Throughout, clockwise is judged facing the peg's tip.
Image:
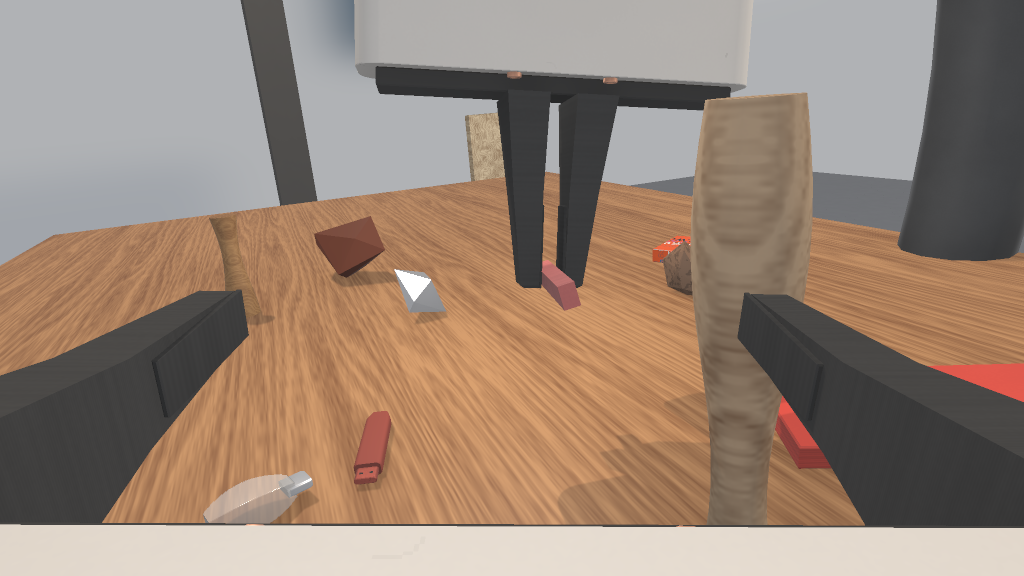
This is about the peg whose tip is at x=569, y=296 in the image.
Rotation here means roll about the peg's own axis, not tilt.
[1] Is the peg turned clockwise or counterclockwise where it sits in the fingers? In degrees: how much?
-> counterclockwise, 19.2°
